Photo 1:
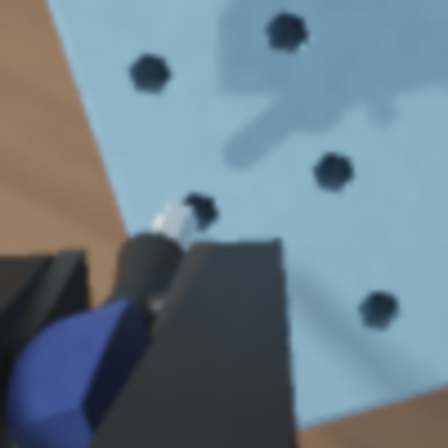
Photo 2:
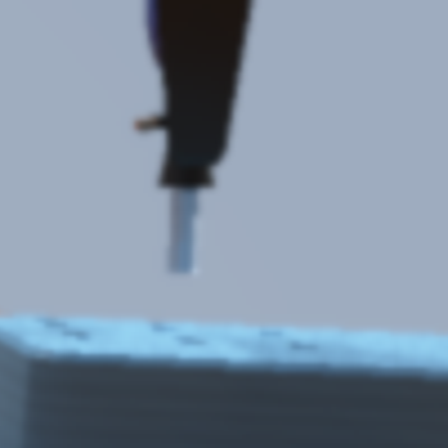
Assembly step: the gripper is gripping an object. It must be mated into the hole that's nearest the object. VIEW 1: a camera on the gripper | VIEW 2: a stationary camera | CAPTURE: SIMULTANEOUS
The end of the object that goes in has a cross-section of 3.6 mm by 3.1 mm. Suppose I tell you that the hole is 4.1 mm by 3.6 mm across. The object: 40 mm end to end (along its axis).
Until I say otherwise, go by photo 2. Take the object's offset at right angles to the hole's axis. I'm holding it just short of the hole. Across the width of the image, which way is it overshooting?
To the right.
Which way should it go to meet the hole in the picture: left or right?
Left
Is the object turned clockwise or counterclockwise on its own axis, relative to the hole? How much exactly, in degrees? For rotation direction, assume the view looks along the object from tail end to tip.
Can't tell exactly from this view: probably between 3.0° clockwise and 24.0° counterclockwise. I'd look again from closer, or from another side.
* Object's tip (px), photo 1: (178, 220)
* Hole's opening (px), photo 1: (198, 213)
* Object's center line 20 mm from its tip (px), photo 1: (128, 324)
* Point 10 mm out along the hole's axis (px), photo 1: (172, 254)
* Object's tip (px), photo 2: (182, 272)
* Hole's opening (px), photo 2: (161, 327)
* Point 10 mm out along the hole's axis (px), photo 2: (169, 243)
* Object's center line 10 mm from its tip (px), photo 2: (186, 188)
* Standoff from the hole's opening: 7 mm
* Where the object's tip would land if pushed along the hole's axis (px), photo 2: (177, 328)
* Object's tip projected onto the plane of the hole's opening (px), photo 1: (195, 193)
